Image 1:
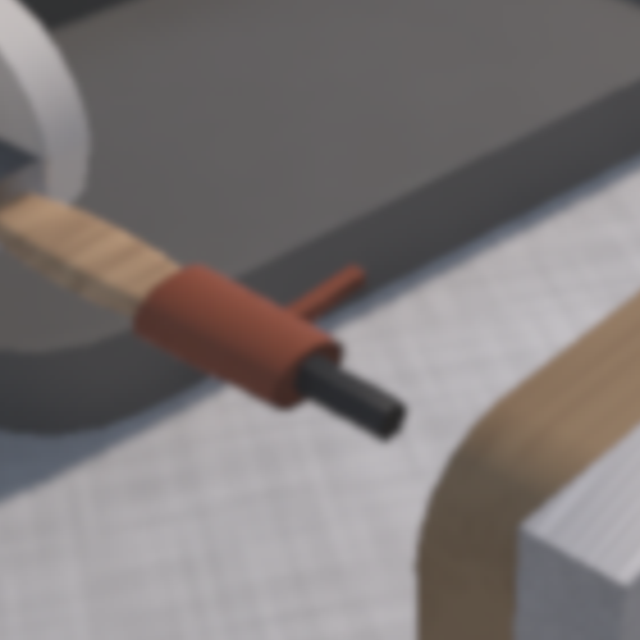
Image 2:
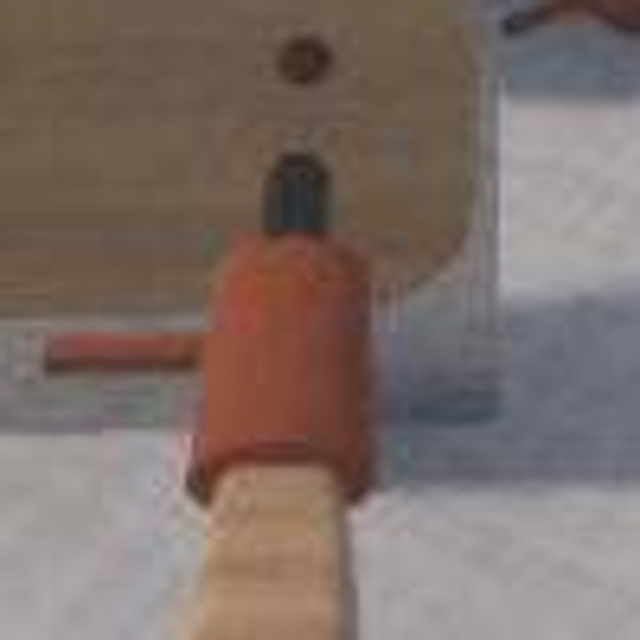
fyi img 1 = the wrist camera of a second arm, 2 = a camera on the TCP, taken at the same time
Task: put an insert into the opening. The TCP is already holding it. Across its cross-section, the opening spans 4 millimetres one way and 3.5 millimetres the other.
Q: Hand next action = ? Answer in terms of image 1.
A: It's lined up and straight, so guide it straight in.
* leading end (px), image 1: (393, 421)
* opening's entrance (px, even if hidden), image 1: (510, 485)
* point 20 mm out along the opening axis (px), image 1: (302, 372)
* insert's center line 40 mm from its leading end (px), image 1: (47, 234)
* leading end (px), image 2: (298, 173)
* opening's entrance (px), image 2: (305, 63)
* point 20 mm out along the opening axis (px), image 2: (292, 282)
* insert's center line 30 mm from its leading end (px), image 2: (275, 581)
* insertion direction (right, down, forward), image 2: [-0.04, -0.56, 0.83]
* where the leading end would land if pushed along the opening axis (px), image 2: (305, 63)
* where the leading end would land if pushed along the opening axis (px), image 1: (510, 485)
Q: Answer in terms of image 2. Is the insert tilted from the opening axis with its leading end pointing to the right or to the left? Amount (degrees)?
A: 0 degrees
